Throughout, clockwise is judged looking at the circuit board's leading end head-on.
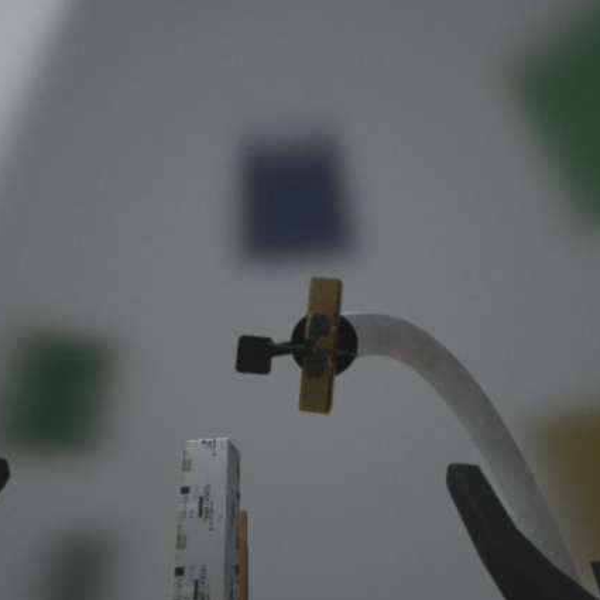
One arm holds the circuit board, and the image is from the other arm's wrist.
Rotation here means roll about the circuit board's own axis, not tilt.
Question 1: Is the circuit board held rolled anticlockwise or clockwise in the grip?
clockwise
